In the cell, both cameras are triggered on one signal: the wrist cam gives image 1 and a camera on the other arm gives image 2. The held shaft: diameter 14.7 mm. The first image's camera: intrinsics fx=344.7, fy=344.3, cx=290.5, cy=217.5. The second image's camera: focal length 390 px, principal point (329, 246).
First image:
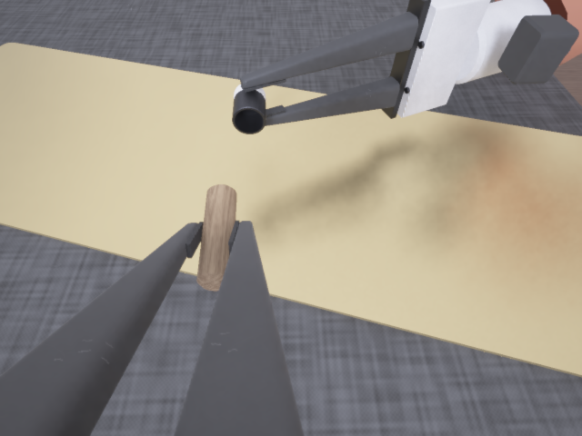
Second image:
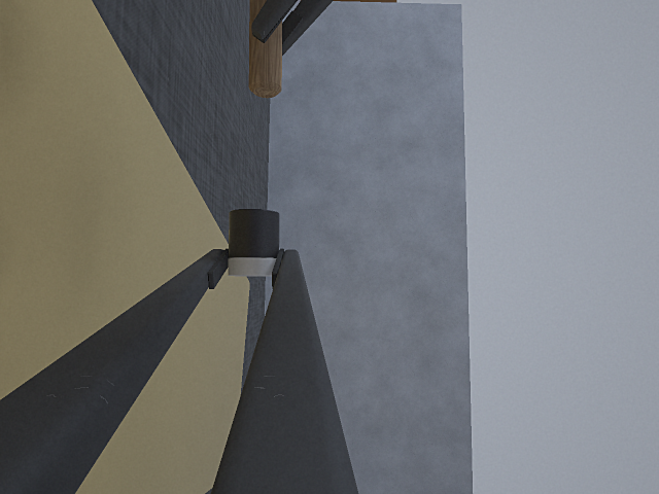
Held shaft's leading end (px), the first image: (222, 191)
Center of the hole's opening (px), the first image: (249, 121)
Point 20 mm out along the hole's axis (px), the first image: (248, 144)
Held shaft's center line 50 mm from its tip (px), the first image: (214, 283)
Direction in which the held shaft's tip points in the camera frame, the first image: [-0.05, -0.81, 0.59]
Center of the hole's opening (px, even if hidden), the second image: (254, 212)
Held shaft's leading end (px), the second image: (265, 92)
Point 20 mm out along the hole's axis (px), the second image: (255, 164)
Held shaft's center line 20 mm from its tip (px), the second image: (265, 50)
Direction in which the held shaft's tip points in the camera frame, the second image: [0.00, 1.00, -0.07]
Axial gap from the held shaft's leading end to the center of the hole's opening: 56.6 mm
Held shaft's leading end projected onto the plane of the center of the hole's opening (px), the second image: (263, 217)
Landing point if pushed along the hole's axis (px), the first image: (228, 119)

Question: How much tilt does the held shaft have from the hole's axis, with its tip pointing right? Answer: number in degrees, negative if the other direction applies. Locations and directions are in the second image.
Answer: 1

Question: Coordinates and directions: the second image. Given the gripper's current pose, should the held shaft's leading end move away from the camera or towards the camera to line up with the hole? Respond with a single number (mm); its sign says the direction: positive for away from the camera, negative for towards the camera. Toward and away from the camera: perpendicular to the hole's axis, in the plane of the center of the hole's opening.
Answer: -11.5

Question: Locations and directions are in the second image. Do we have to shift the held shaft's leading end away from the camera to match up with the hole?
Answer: No

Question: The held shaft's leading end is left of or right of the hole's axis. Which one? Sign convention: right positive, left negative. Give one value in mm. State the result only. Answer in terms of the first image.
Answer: -12.0

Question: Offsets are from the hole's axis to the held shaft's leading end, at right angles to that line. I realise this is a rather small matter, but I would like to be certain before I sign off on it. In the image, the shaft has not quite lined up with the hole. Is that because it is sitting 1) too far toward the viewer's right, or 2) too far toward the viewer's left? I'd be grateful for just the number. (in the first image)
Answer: 2
